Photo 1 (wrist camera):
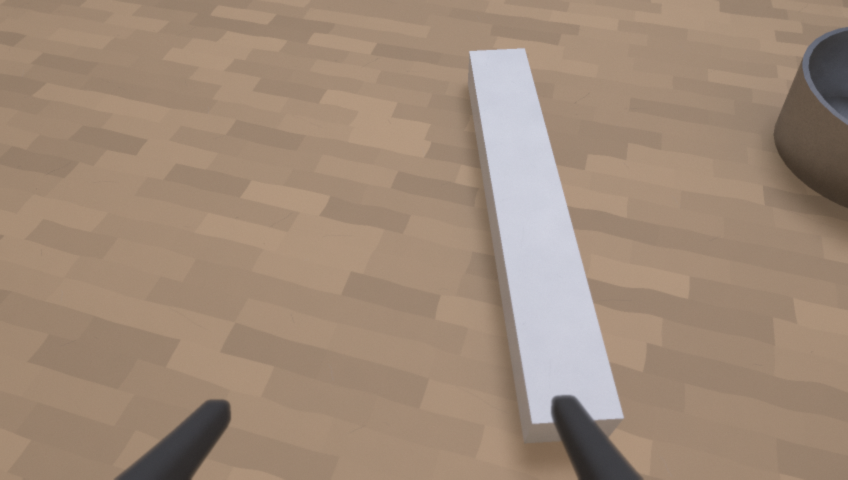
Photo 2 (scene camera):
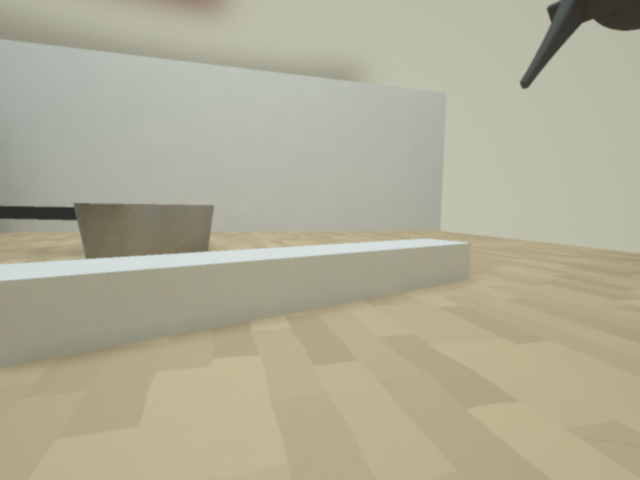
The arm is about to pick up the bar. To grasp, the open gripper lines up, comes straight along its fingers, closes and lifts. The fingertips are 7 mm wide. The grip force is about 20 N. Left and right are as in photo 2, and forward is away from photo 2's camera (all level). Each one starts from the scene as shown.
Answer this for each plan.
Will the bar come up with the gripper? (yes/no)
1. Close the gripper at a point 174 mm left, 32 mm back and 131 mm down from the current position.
yes
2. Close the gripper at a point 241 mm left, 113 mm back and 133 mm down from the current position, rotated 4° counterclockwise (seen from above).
no
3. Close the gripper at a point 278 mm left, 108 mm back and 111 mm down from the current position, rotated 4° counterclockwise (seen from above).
no
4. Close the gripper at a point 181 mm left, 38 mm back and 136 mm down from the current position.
yes
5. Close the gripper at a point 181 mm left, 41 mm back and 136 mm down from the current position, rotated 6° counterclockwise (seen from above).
yes
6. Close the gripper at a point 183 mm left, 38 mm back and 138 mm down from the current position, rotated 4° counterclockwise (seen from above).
yes
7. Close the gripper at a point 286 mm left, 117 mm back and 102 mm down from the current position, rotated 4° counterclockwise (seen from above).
no
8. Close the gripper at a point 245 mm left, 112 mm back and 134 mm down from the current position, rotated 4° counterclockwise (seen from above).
no
